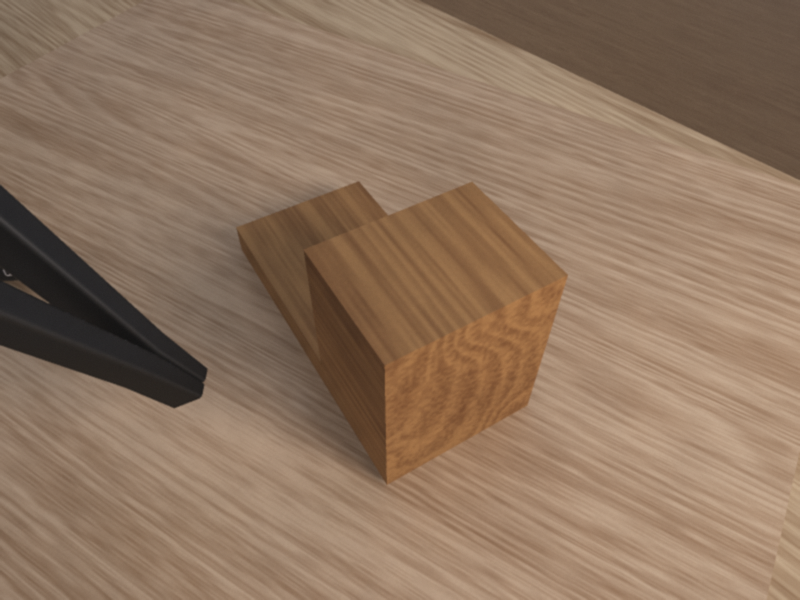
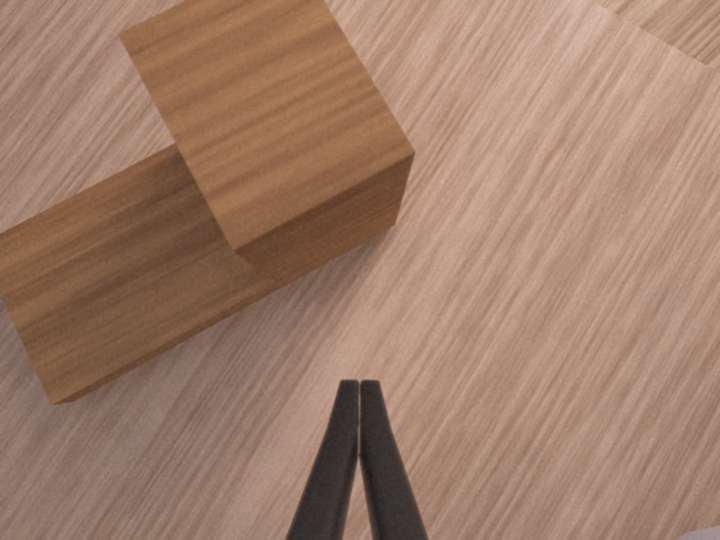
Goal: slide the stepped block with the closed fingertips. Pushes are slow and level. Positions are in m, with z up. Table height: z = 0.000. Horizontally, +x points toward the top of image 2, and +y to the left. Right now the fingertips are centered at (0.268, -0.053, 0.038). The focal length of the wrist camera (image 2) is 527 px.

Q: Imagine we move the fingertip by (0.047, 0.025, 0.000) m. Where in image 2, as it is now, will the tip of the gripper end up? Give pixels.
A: (258, 205)

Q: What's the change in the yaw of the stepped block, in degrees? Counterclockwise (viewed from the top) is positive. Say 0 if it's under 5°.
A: 0

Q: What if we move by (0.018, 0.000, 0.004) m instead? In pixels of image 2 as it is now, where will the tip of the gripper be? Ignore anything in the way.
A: (359, 319)

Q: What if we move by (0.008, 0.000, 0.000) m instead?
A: (359, 362)
